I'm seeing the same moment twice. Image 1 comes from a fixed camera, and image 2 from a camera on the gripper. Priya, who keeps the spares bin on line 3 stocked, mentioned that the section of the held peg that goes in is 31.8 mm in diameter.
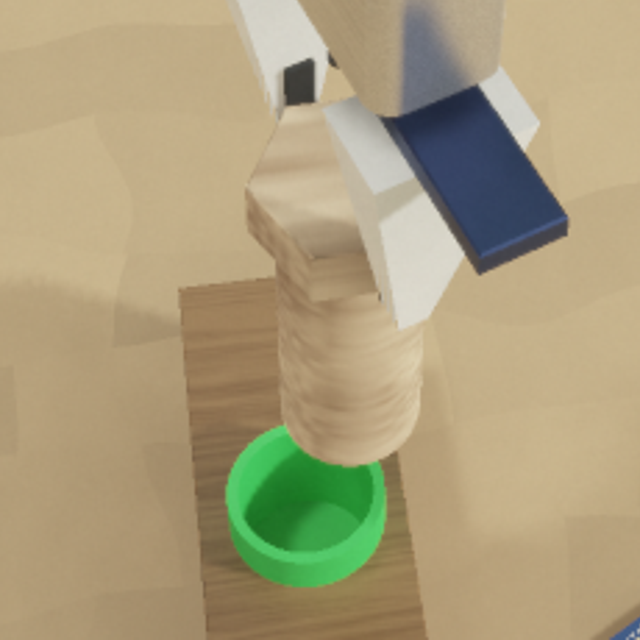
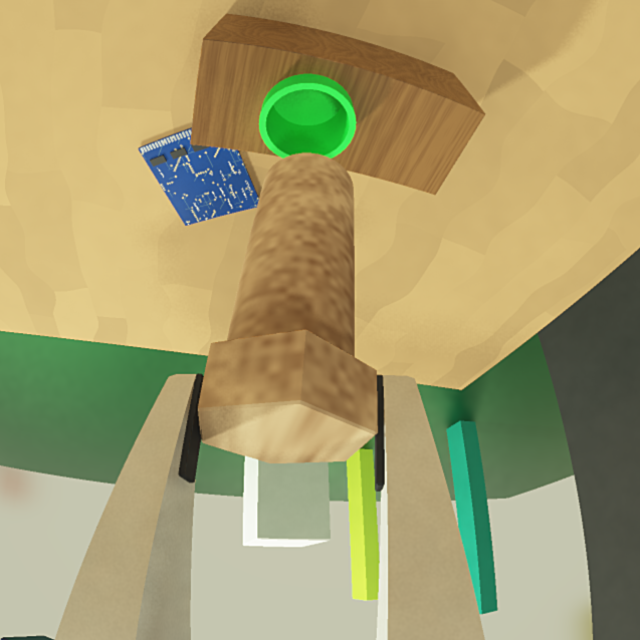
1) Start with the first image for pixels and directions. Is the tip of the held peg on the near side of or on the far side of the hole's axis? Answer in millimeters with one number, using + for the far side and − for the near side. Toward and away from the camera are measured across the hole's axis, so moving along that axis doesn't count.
+4.3

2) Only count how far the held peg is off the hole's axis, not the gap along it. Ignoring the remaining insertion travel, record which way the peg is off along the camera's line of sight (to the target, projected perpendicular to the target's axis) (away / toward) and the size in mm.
Away, 4.3 mm

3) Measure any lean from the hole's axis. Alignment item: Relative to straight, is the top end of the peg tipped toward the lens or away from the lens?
The top end is tipped 4° toward the lens.
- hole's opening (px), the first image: (305, 490)
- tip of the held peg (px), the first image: (350, 401)
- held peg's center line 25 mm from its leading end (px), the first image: (350, 344)
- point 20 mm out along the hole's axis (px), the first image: (303, 443)
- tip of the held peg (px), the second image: (308, 190)
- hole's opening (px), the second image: (307, 125)
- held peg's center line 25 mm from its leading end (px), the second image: (302, 236)
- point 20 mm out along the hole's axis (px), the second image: (307, 149)
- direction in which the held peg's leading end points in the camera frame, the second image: [0.04, -0.89, 0.45]
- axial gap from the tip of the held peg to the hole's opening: 29.4 mm
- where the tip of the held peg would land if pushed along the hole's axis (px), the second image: (308, 150)
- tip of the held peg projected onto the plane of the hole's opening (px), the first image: (351, 471)
